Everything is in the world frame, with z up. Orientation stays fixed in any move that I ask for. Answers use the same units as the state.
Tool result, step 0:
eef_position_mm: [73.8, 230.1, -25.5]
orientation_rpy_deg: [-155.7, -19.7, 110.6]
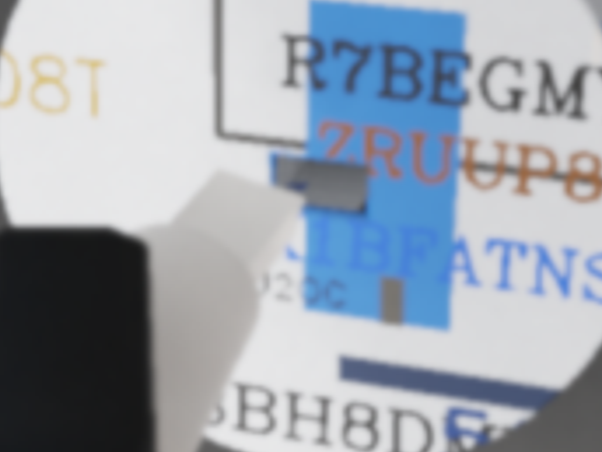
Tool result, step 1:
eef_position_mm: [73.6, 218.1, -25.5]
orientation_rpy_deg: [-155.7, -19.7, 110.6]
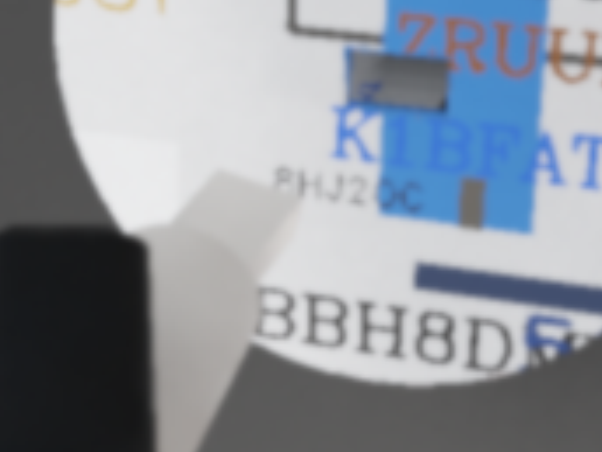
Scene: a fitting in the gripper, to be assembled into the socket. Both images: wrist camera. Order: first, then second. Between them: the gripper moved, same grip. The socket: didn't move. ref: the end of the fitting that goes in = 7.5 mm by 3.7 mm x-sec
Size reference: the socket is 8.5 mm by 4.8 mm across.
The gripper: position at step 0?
[73.8, 230.1, -25.5]
